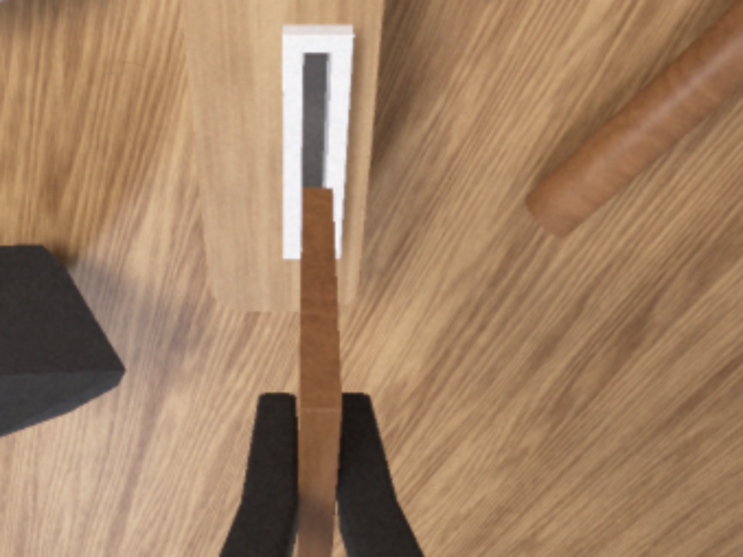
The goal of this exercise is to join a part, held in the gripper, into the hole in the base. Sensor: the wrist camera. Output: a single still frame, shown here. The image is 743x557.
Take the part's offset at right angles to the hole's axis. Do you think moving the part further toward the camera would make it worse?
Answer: No
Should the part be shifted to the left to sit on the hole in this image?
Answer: No
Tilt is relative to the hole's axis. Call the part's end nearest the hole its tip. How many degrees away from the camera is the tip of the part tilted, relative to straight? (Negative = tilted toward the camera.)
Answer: 2°
